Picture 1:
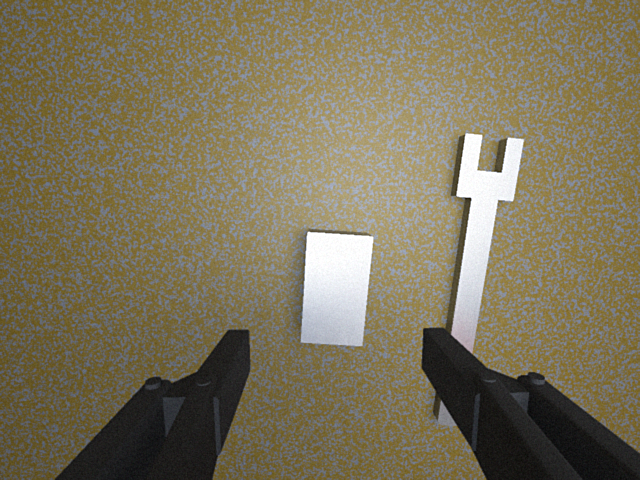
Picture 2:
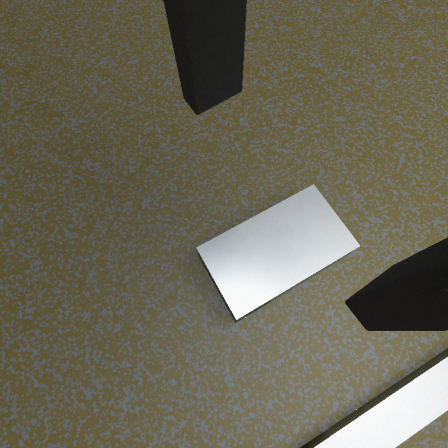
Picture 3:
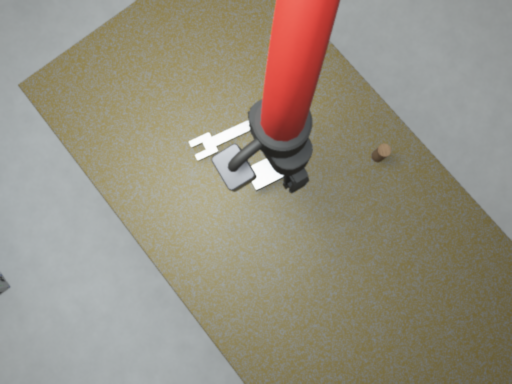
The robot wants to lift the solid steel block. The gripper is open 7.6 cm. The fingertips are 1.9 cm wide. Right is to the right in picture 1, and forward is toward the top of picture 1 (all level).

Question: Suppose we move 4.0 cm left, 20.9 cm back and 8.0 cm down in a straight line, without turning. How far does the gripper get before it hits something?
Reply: About 17.2 cm
